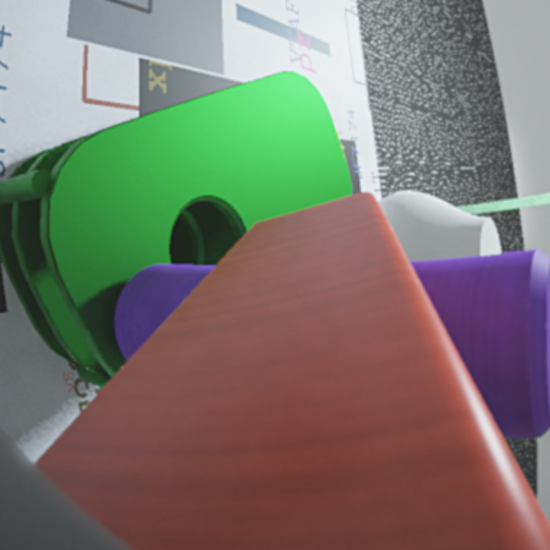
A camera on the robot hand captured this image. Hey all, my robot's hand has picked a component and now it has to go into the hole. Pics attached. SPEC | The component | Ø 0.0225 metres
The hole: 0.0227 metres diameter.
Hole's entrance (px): [212, 251]
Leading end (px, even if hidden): [160, 321]
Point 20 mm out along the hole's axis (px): [283, 249]
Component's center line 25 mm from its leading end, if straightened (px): [256, 336]
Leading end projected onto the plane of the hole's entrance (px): [155, 320]
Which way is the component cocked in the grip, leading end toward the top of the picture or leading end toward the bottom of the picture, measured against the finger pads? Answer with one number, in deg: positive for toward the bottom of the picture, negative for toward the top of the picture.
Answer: 0
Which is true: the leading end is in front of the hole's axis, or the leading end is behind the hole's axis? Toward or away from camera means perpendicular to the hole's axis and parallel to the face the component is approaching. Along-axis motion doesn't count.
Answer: In front
